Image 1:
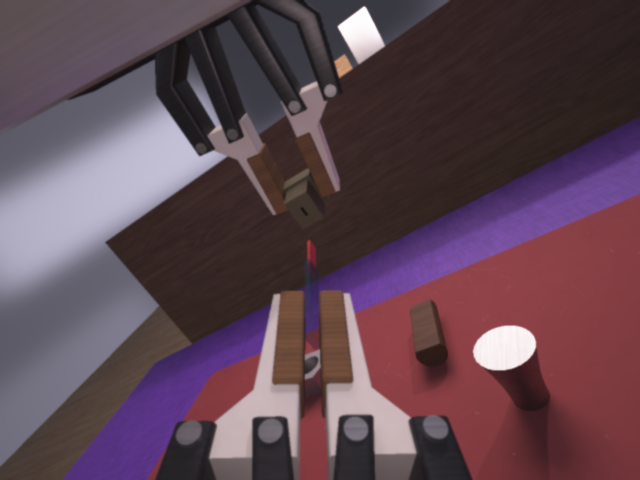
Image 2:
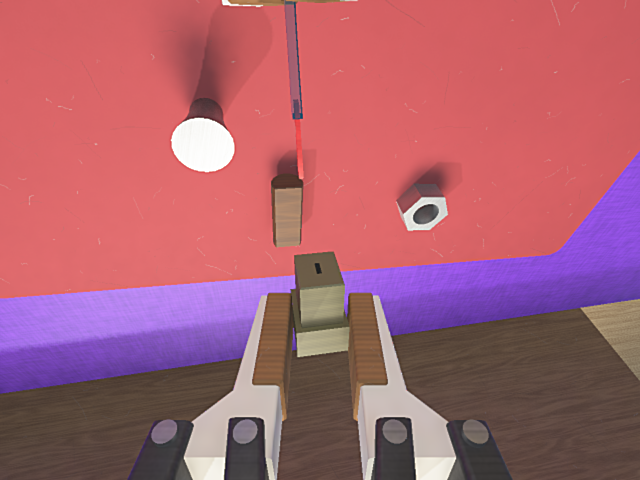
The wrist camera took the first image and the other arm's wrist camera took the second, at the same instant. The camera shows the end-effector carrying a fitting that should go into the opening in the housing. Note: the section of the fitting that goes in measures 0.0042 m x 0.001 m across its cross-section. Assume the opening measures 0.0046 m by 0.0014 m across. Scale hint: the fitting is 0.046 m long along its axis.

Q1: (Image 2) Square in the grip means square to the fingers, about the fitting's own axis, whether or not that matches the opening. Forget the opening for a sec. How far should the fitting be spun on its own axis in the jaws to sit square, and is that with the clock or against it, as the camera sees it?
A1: 29.9 degrees with the clock

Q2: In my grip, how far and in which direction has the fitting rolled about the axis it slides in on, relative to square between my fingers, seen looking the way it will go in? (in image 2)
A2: 29.9° counterclockwise

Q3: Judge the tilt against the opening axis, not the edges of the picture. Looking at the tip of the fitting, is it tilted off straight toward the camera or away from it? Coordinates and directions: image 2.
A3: Toward

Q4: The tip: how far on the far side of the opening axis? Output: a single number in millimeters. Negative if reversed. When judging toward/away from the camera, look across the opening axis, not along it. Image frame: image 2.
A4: 2.1

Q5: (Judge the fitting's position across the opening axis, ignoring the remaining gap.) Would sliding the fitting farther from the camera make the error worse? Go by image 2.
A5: Yes
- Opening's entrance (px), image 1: x=304, y=211
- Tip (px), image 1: x=311, y=244
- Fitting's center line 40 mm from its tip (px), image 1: x=312, y=325
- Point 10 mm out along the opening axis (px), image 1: x=302, y=222
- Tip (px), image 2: x=300, y=175
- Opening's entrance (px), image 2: x=318, y=268
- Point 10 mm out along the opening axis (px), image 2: x=318, y=237
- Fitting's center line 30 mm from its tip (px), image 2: x=291, y=23
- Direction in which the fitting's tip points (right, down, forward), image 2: [0.03, 0.86, 0.52]
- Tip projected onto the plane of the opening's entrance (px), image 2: x=303, y=263
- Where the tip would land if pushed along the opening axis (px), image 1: x=314, y=212
